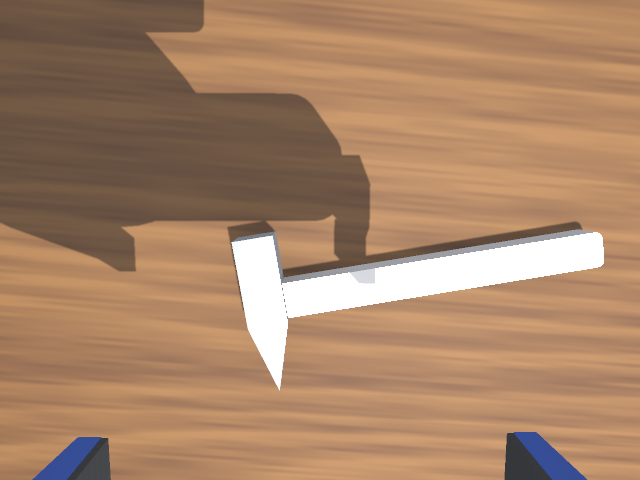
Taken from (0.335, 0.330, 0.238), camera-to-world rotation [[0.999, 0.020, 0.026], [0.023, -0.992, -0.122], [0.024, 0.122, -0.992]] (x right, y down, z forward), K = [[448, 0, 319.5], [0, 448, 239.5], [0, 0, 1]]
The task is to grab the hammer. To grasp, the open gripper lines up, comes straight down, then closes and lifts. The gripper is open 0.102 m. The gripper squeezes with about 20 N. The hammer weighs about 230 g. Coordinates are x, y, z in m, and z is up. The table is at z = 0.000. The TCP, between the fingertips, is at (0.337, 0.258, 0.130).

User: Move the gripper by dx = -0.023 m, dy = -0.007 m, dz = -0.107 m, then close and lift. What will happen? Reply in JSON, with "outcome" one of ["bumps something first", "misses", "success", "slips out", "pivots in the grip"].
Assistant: {"outcome": "misses"}

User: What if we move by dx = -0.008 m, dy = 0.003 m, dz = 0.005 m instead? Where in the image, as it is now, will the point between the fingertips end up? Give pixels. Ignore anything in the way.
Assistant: (277, 464)

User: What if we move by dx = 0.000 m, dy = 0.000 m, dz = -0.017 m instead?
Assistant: (309, 429)

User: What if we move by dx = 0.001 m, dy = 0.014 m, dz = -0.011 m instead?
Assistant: (313, 394)

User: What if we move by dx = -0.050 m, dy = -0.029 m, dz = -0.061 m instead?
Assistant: (183, 434)

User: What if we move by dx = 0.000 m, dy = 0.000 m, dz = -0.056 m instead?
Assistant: (308, 374)

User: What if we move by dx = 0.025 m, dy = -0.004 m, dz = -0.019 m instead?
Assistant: (393, 438)
